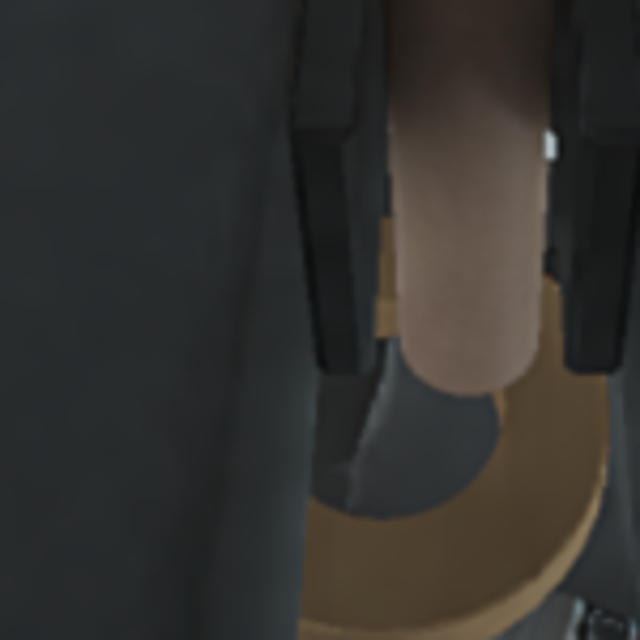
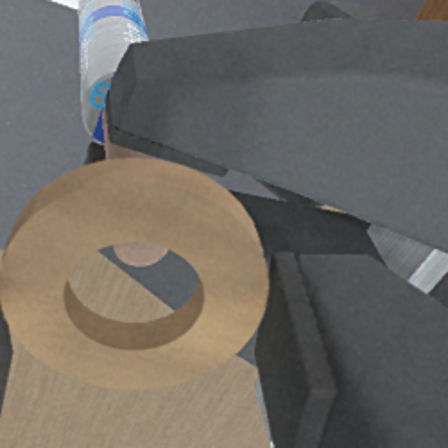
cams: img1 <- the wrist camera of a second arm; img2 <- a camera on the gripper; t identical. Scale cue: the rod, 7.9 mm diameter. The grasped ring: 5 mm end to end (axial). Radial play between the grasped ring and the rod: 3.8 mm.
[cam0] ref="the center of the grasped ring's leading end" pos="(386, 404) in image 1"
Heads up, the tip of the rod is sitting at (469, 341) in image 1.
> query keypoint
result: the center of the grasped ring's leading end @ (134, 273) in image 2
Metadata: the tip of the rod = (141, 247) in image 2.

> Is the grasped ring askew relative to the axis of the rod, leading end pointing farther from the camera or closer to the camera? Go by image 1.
closer
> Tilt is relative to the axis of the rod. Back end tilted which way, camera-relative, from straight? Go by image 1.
Away from the camera.
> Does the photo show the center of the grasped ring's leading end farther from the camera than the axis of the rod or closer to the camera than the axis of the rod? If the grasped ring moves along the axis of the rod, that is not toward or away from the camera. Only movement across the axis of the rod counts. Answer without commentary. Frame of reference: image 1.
farther
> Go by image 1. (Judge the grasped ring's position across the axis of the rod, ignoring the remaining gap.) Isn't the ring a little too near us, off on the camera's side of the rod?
No
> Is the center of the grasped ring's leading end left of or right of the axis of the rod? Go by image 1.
left
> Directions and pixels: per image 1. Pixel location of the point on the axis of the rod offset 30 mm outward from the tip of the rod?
(469, 584)
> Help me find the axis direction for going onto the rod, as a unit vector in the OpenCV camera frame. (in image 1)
[0.00, -0.75, -0.67]
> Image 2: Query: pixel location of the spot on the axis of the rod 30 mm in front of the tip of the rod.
(165, 421)
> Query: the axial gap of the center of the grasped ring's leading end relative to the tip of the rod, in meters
0.014
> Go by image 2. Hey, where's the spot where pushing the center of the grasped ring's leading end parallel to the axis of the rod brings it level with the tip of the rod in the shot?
(126, 207)
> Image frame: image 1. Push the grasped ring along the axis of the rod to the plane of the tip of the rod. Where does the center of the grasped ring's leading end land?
(378, 279)
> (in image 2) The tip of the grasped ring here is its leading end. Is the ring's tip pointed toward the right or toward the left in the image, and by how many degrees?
Toward the right, 4°
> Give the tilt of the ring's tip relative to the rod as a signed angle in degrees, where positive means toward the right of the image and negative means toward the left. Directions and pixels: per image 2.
+4°
